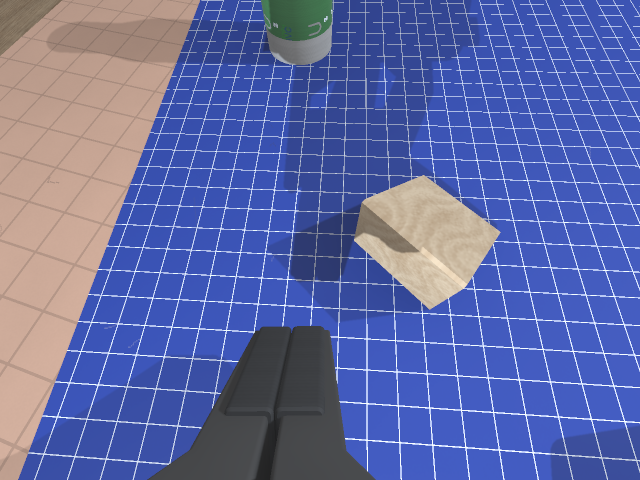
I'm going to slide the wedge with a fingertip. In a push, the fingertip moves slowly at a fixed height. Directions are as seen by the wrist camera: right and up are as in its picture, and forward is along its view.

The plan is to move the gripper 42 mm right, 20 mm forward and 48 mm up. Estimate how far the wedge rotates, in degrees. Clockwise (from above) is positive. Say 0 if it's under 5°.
22
